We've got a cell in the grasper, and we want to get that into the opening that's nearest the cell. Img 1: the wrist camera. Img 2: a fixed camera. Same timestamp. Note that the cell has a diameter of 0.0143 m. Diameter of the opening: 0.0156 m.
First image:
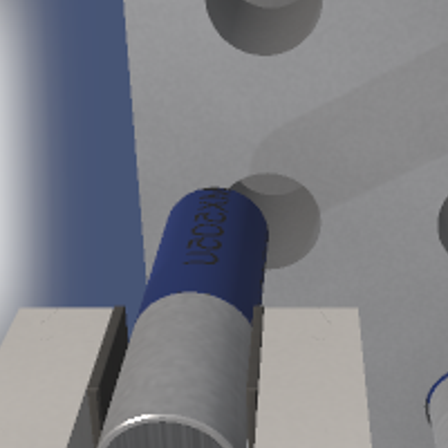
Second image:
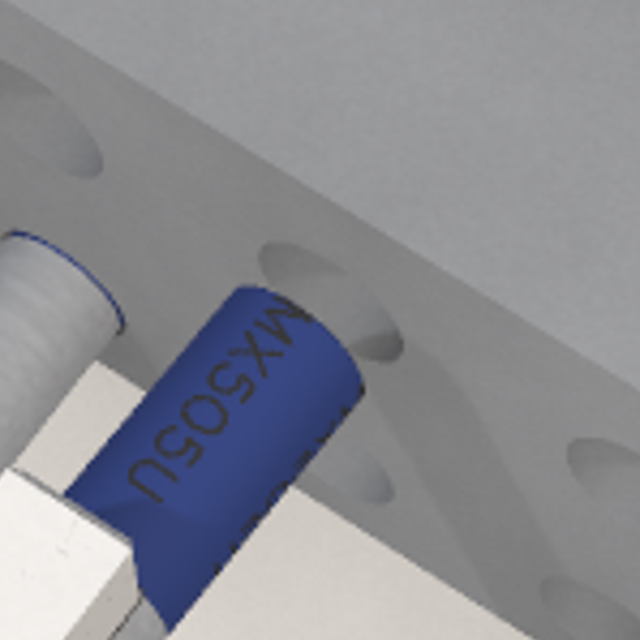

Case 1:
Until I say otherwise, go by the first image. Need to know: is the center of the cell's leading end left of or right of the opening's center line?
Left

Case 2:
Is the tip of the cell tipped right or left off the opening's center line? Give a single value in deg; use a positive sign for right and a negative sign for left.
0.9

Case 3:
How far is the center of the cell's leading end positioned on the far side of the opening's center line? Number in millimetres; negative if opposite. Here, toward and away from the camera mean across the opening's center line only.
-1

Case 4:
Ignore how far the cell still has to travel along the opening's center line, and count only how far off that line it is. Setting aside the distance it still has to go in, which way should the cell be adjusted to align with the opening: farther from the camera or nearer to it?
Farther

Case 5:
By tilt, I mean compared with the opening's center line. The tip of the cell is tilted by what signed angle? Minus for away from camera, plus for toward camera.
+2.1°
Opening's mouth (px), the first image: (268,222)
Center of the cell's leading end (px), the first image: (217,232)
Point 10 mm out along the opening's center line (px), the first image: (265,253)
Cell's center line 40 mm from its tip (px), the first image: (180,411)
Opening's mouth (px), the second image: (330,303)
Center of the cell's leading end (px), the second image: (299,342)
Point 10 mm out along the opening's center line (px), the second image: (265,388)
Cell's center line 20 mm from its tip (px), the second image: (156,515)
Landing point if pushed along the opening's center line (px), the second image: (348,278)
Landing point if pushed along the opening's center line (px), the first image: (221,210)
